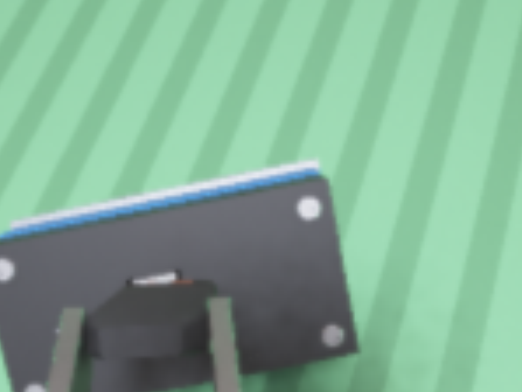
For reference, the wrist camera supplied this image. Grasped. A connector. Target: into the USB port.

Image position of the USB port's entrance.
(154, 285)
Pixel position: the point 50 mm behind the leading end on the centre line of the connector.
(142, 338)
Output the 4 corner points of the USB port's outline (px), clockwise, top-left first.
(124, 280), (180, 268), (184, 290), (129, 301)
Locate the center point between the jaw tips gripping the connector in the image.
(149, 331)
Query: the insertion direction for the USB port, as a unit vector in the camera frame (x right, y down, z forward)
[-0.01, -0.18, 0.98]
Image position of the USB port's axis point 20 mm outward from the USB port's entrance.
(145, 304)
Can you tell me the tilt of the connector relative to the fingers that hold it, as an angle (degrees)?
23°
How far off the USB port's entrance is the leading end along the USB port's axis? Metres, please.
Hard to tell when looking along the axis: about 0.001 to 0.020 m. A side view would help.
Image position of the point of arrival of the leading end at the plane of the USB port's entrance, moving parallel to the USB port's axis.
(179, 280)
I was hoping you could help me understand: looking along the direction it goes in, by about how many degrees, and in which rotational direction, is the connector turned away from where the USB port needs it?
8° clockwise
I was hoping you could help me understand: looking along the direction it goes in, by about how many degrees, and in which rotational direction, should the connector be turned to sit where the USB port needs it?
8° counterclockwise
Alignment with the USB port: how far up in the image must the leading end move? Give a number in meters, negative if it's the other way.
-0.001
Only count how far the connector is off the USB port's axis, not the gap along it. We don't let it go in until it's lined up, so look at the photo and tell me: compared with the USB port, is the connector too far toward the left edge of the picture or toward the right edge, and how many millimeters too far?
Toward the right edge, 6 mm
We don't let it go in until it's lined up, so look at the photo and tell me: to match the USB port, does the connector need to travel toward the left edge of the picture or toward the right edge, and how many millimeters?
Toward the left edge, 6 mm
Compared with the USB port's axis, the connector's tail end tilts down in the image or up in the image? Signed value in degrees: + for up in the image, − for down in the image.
+3
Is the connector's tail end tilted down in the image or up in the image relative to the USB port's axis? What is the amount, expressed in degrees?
up, 3°
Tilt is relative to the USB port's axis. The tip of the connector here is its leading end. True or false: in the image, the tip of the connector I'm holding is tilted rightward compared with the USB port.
True
